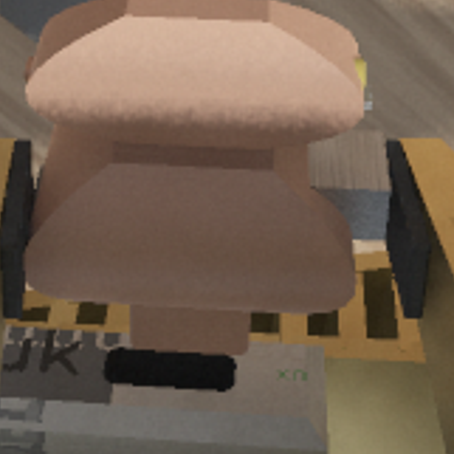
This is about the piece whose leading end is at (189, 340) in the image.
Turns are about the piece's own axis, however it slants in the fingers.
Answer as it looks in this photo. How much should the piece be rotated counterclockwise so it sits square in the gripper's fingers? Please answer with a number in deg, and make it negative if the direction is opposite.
5
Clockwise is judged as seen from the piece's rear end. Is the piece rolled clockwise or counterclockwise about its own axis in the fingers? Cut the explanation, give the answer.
clockwise
